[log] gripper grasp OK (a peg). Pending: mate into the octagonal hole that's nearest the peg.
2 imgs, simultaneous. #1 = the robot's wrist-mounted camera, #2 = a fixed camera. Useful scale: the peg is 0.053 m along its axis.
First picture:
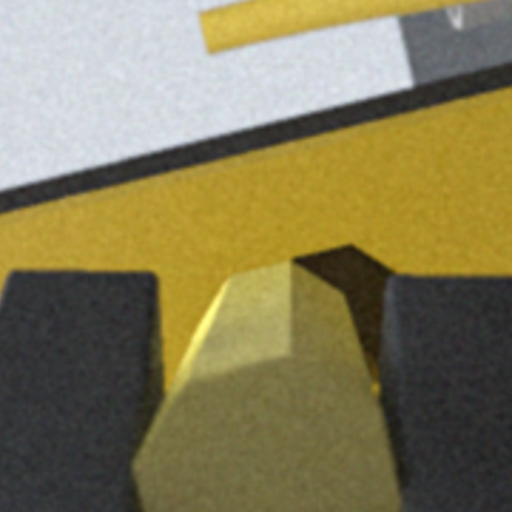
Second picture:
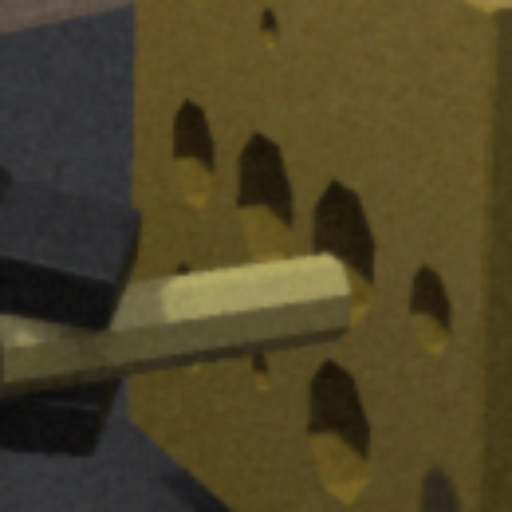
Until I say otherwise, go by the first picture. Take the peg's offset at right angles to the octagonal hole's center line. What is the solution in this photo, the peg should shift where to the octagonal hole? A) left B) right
B
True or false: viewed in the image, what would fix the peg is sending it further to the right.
True
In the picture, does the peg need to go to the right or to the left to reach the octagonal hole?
It needs to go to the right.
